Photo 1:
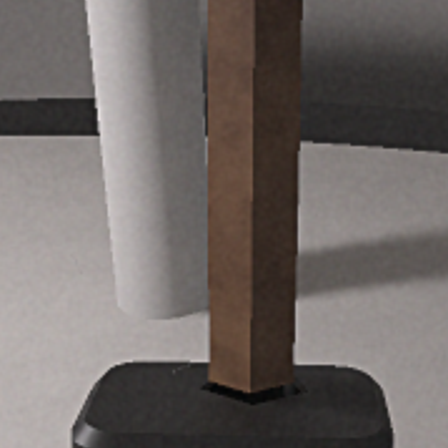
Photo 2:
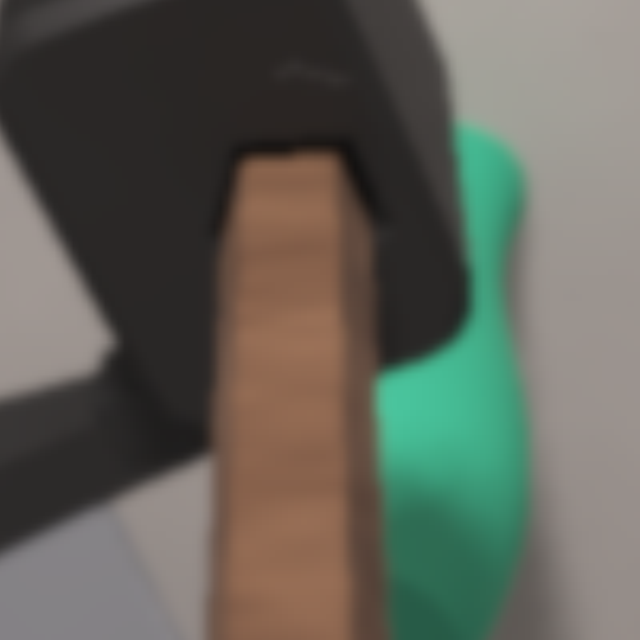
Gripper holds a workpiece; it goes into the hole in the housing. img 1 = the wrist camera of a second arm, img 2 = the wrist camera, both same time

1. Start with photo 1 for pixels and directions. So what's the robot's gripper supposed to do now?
It's lined up and straight, so slide it straight in.
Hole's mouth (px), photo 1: [254, 383]
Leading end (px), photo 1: [251, 376]
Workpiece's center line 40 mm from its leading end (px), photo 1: [254, 74]
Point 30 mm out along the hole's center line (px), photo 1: [257, 161]
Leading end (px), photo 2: [294, 213]
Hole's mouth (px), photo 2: [299, 210]
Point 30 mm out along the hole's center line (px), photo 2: [299, 433]
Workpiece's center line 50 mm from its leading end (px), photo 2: [294, 629]
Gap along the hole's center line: 1.1 mm
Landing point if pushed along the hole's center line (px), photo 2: [294, 206]
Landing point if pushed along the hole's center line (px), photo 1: [251, 384]
